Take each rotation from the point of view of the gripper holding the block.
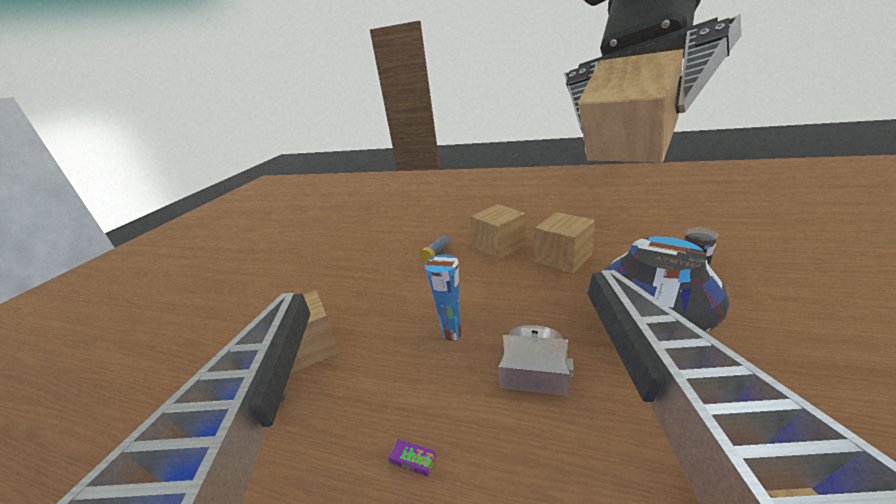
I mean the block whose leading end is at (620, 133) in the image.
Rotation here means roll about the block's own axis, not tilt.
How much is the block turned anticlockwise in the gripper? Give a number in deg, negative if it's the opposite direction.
9.1
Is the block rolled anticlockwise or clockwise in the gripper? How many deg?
9.1 degrees anticlockwise
